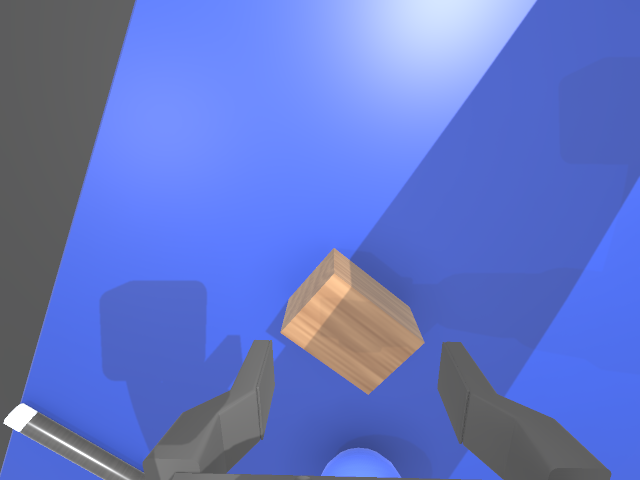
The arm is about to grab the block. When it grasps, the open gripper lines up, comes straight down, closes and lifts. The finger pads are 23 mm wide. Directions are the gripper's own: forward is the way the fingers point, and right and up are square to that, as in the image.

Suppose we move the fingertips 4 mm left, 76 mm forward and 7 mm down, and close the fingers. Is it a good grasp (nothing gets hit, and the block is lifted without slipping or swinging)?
No

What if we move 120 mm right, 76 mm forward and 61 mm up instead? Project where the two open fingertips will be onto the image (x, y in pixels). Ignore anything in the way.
[500, 189] and [628, 188]

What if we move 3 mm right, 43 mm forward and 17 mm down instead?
[292, 339] and [419, 340]
